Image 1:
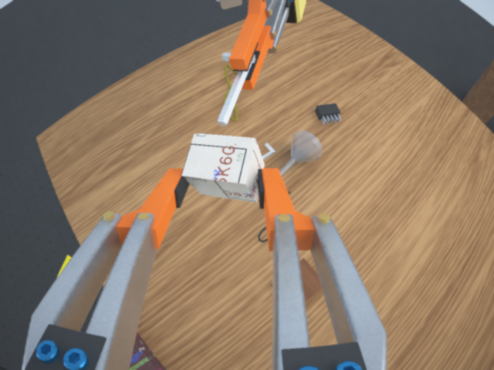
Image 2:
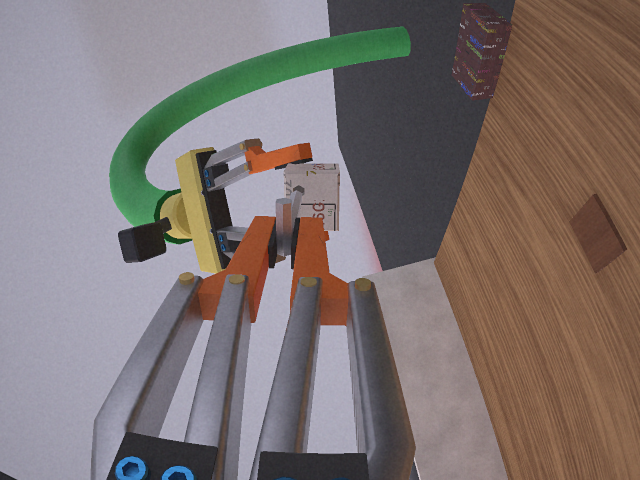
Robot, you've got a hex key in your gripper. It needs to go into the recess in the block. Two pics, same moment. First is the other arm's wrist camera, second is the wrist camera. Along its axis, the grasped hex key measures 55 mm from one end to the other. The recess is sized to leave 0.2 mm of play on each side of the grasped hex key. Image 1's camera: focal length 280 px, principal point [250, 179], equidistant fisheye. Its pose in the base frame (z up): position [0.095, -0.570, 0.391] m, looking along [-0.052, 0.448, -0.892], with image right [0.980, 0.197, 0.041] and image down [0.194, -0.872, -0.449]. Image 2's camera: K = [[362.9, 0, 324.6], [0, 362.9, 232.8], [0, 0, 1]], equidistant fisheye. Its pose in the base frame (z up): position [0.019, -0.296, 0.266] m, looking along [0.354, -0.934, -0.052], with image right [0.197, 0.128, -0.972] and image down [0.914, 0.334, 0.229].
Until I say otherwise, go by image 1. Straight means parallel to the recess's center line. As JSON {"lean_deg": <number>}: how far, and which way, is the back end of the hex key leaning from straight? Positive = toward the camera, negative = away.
{"lean_deg": 3}
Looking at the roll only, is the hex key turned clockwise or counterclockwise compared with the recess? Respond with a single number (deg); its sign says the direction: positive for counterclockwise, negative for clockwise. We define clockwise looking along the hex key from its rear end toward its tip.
-2
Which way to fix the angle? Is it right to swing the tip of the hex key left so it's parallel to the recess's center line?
No
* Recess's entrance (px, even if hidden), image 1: [217, 141]
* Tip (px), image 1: [221, 123]
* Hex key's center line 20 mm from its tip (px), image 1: [233, 95]
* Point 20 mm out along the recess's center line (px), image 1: [226, 111]
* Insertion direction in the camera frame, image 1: [-0.20, 0.92, -0.32]
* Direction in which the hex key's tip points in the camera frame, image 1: [-0.30, 0.91, -0.28]
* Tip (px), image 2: [296, 195]
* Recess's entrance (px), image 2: [298, 191]
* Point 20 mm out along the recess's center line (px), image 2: [295, 201]
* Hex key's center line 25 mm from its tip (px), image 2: [291, 216]
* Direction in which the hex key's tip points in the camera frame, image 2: [0.02, -0.46, 0.89]
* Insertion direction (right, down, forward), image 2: [0.00, -0.36, 0.93]
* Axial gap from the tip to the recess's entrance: 11.2 mm
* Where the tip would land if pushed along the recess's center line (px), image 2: [298, 190]
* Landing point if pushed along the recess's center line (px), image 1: [216, 140]
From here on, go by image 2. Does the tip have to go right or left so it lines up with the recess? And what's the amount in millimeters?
0.4 mm right
